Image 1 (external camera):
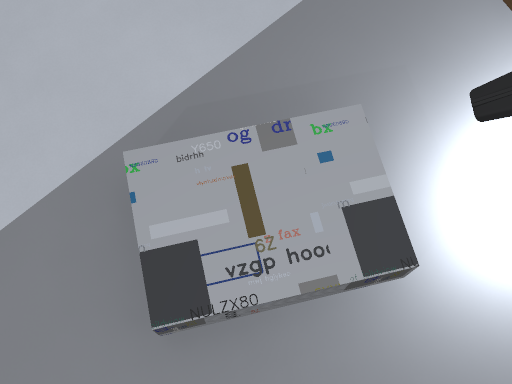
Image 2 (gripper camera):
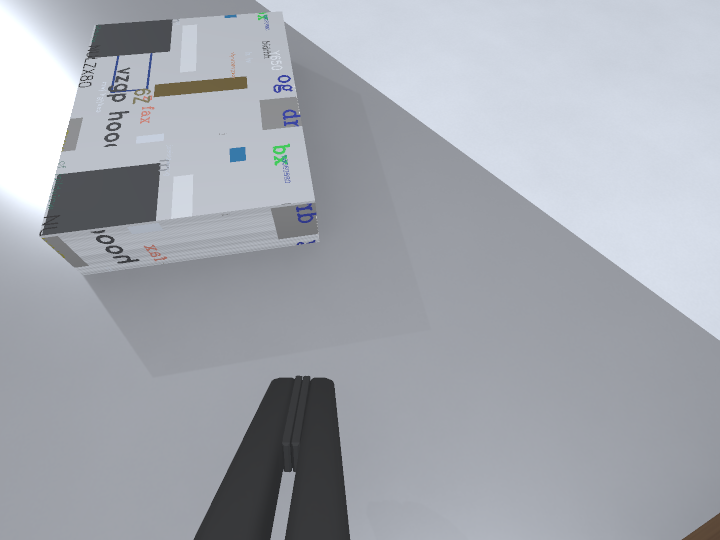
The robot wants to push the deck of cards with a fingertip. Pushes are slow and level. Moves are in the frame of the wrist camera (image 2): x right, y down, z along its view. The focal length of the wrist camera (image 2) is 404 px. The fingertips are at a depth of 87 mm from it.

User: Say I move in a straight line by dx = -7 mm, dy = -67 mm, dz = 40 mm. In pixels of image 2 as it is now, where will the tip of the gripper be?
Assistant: (298, 136)

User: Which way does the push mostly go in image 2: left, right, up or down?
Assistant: up

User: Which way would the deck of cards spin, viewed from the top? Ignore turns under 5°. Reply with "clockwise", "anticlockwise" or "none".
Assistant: anticlockwise

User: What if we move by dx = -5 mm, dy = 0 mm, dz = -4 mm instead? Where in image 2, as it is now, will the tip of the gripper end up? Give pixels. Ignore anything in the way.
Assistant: (278, 393)

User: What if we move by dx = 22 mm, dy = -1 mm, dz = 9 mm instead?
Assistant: (402, 375)
